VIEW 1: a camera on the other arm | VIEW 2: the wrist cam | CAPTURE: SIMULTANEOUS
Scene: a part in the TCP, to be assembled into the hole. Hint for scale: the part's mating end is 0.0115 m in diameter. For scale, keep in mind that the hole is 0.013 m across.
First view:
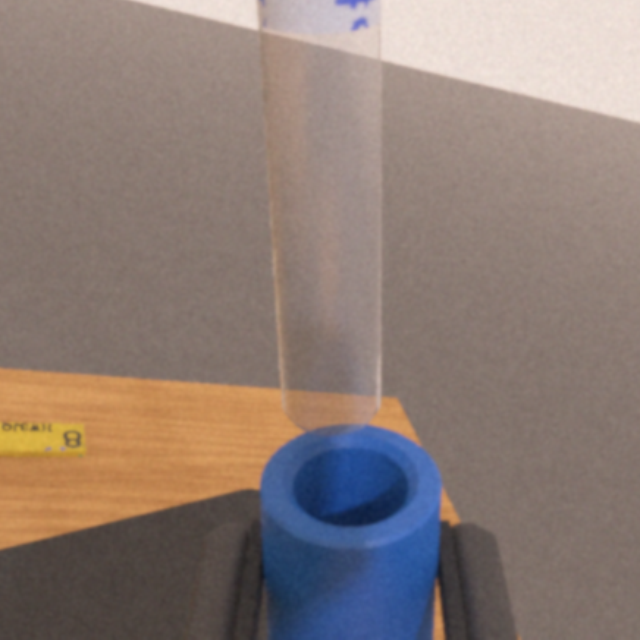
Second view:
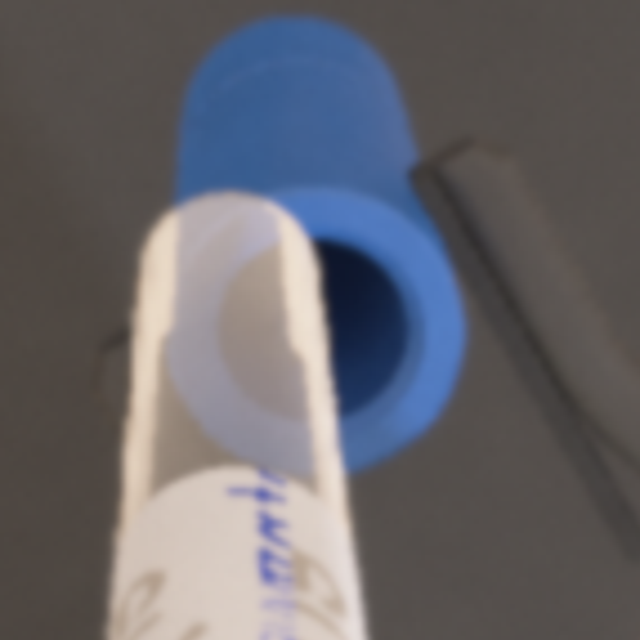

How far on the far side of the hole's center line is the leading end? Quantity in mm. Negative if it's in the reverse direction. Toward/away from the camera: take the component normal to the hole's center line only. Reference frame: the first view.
7.5
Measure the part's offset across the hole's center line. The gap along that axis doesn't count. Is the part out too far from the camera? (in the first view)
Yes
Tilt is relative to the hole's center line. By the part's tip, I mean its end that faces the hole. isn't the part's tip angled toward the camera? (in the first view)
no
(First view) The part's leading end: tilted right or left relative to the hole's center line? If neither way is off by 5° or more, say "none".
none
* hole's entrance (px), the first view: (350, 477)
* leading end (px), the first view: (331, 406)
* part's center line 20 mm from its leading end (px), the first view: (327, 256)
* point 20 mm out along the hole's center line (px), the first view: (350, 320)
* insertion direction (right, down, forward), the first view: [0.00, 0.92, 0.40]
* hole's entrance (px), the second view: (313, 334)
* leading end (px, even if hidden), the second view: (228, 273)
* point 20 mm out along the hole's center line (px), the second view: (323, 437)
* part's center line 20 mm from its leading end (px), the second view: (230, 386)
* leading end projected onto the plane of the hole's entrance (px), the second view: (228, 256)
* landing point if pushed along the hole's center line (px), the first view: (332, 434)
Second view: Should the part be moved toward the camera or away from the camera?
away from the camera
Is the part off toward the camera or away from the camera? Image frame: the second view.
toward the camera
